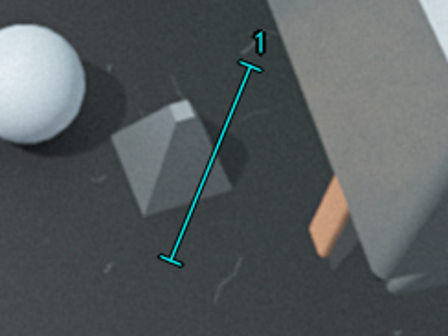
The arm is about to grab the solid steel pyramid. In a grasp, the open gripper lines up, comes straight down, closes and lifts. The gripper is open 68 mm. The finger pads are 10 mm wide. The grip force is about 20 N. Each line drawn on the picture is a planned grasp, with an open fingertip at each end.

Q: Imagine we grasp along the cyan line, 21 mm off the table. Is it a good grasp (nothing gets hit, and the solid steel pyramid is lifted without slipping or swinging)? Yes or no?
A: No
